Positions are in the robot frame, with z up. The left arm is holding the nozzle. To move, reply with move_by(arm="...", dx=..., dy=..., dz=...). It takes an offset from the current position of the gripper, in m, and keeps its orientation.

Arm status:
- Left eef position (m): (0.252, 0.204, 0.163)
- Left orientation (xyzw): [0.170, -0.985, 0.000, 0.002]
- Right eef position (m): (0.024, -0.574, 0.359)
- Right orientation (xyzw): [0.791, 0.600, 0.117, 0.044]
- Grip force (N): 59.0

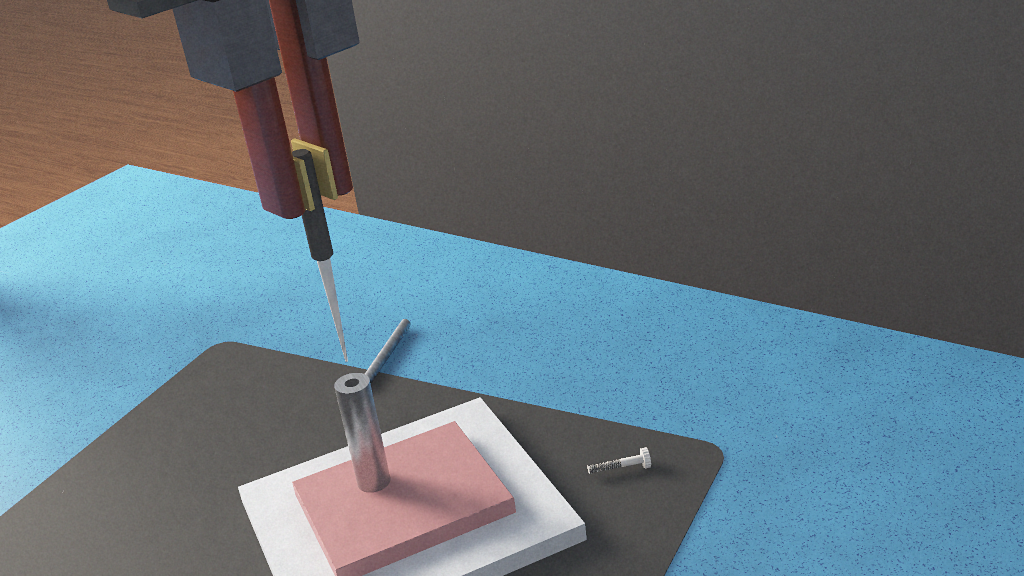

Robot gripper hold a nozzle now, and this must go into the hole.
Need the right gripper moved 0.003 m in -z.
move_by(arm="right", dx=0.000, dy=0.000, dz=-0.003)
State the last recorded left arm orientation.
[0.170, -0.985, 0.000, 0.002]
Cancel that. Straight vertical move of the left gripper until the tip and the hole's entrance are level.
move_by(arm="left", dx=0.000, dy=0.000, dz=-0.011)
